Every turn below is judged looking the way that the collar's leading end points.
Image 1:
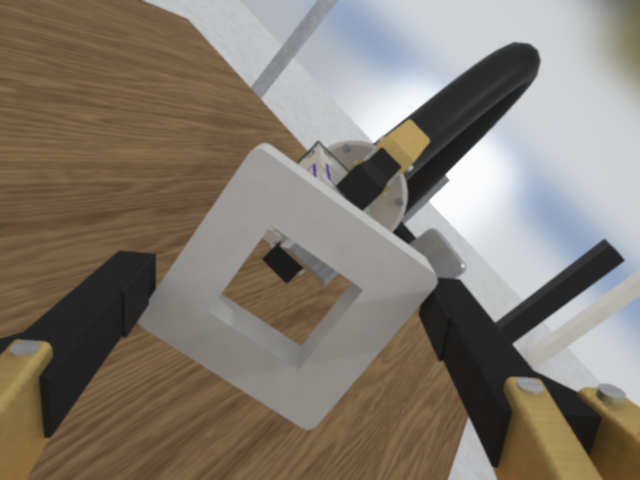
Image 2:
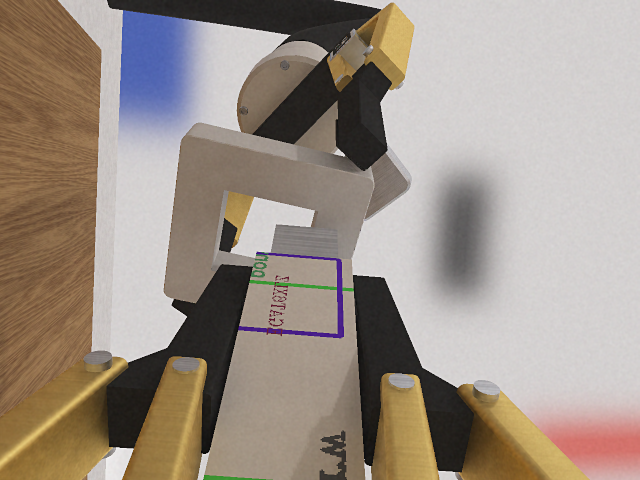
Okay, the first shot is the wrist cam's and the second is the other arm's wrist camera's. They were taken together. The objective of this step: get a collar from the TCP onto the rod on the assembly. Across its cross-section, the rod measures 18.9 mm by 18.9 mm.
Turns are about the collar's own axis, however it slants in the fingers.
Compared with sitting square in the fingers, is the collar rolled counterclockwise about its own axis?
No
